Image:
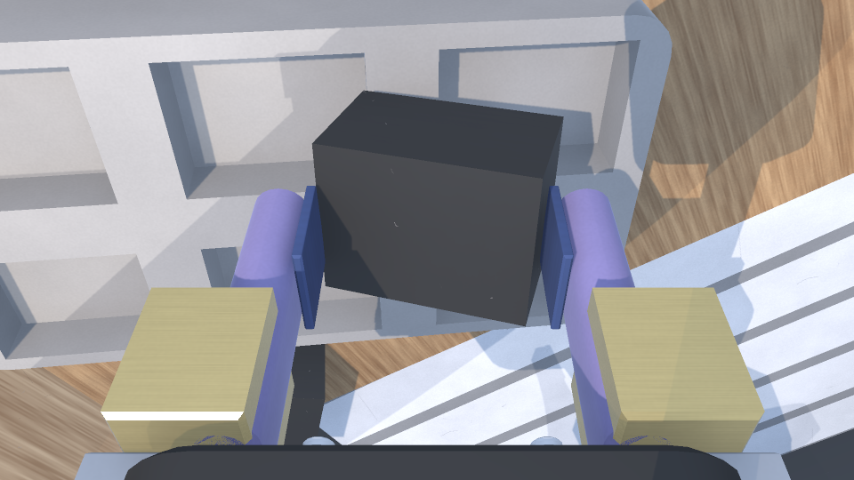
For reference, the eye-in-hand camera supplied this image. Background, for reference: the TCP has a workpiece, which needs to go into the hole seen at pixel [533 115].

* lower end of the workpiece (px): (457, 173)
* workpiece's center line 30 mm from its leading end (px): (424, 235)
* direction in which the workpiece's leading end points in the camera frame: [0.28, -0.54, 0.79]
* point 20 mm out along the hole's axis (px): (550, 155)
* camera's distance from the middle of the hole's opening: 20.1 cm
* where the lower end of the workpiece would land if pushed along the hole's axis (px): (448, 137)
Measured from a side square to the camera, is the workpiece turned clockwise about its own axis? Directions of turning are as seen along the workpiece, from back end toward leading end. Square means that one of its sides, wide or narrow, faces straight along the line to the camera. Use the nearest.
no
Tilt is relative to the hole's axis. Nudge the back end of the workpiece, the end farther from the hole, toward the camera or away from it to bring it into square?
Away from it
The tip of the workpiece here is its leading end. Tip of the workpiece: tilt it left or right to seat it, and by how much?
Left by 20°
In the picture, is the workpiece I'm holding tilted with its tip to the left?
No
